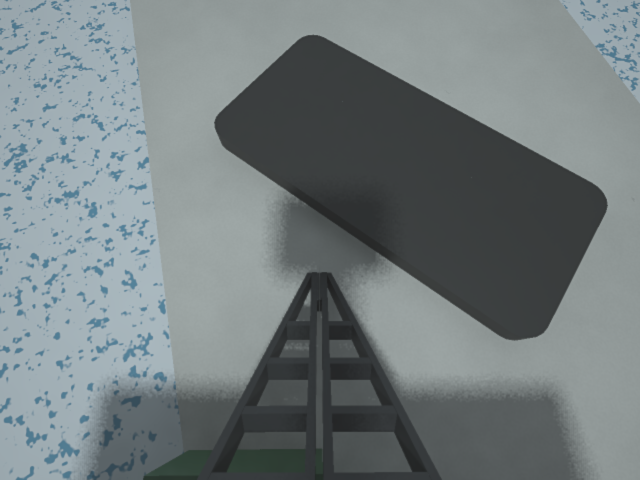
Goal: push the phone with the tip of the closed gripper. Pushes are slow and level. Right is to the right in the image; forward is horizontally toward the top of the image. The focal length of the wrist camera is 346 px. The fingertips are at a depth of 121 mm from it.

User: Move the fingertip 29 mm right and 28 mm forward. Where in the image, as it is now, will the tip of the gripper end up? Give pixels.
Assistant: (396, 206)

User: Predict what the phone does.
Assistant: It slides, and turns counterclockwise by about 10° (seen from above).

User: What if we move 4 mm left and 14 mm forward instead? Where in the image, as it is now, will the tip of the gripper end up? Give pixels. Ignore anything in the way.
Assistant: (309, 240)

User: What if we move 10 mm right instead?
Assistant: (347, 277)

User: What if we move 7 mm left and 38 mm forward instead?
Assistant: (300, 182)

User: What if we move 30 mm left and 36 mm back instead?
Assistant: (224, 390)
